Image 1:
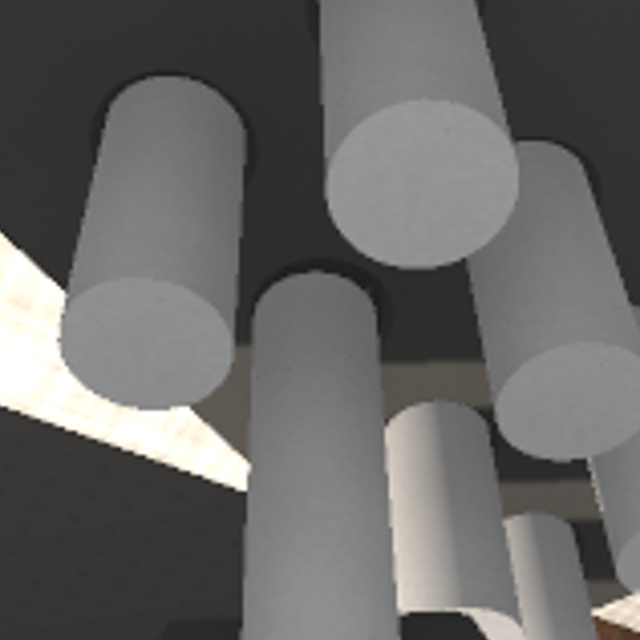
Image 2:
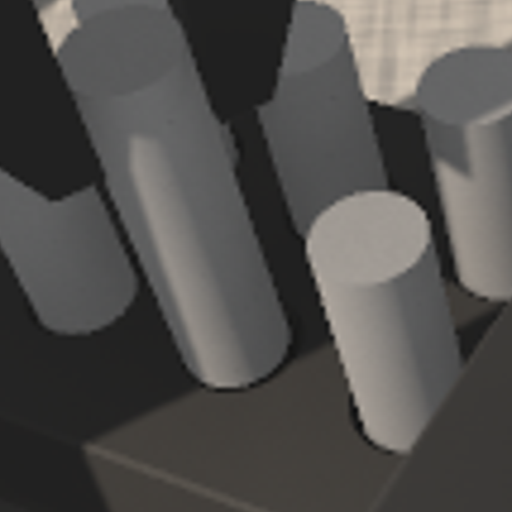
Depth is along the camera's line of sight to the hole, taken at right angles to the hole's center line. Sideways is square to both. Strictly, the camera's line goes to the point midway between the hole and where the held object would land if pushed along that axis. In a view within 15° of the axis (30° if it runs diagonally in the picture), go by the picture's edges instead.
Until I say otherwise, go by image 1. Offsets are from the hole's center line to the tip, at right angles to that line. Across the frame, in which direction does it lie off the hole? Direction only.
left

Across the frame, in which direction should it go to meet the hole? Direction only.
right

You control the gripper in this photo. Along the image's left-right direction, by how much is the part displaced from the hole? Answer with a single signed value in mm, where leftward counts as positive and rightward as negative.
+0.8 mm

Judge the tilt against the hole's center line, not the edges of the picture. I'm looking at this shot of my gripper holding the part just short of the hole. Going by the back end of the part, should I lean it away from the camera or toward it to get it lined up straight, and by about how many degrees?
Toward the camera, 2°

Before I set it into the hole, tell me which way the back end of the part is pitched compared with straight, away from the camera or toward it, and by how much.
Away from the camera by 2°
